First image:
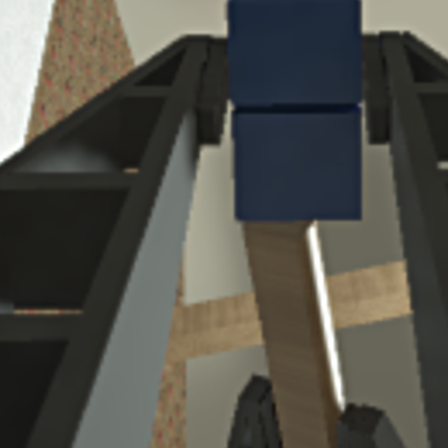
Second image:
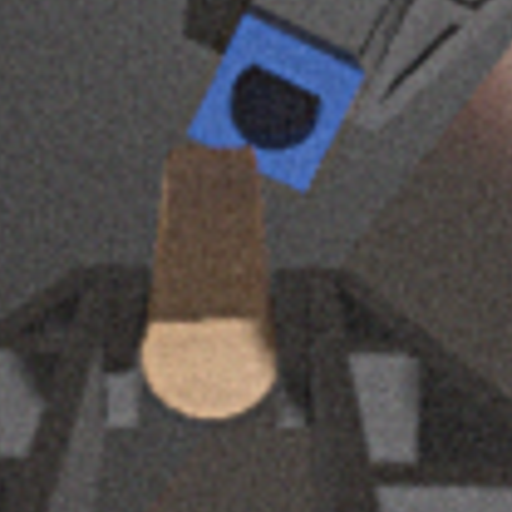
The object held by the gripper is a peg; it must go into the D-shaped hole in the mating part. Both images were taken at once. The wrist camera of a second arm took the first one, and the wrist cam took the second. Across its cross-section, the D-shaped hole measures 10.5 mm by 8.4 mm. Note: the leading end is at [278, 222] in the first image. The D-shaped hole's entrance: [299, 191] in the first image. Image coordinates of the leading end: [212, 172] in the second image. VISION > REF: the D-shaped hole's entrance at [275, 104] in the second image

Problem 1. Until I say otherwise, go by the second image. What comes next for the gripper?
Tilt the peg's tail end 3.5 degrees left and 7.8 degrees up in the image, pivoting on its leading end. Roll it 27.0 degrees clockwise, as seen from its tail end. Move the peg 6.4 mm right and 6.1 mm up in the image. Then guide it straight in.
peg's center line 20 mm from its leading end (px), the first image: [298, 338]
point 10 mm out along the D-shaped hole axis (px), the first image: [300, 262]
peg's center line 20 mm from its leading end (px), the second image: [211, 240]
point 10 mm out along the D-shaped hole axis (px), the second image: [273, 116]
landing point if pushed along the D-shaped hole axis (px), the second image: [217, 158]
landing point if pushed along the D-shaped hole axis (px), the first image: [276, 162]
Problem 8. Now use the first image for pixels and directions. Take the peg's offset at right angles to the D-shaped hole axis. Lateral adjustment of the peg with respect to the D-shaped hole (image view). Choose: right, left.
Right
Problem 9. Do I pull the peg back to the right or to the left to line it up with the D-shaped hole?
right
